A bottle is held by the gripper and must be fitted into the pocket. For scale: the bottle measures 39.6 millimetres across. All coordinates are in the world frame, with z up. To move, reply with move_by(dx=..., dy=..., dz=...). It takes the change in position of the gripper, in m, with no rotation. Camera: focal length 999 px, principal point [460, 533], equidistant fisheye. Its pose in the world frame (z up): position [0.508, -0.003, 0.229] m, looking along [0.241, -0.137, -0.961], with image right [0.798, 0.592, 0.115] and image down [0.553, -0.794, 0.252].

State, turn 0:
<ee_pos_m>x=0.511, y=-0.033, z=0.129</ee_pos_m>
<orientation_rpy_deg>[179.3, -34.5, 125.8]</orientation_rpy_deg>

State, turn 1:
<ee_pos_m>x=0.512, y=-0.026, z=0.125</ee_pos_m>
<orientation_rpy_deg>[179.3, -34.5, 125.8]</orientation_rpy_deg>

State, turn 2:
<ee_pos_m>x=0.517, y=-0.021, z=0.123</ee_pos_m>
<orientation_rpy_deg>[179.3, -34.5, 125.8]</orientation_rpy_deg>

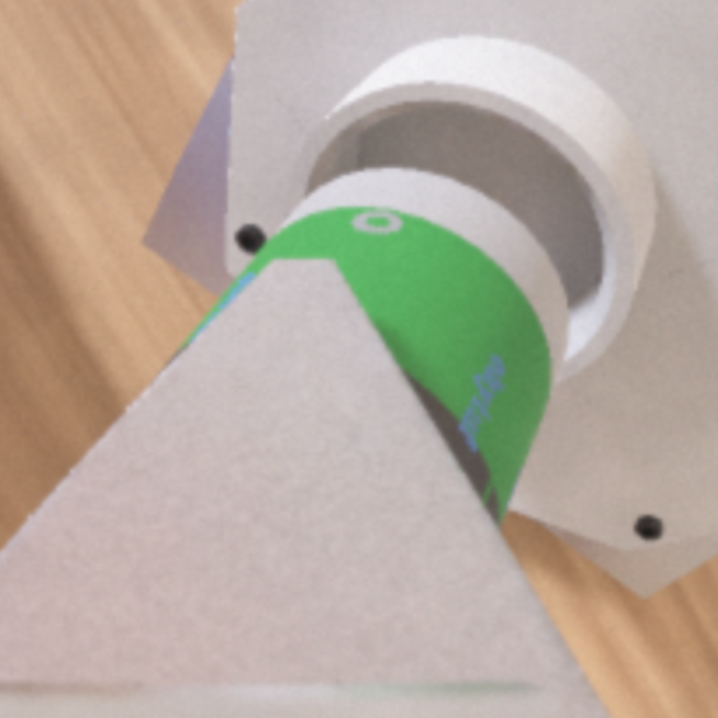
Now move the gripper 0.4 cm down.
move_by(dx=0.000, dy=0.000, dz=-0.004)
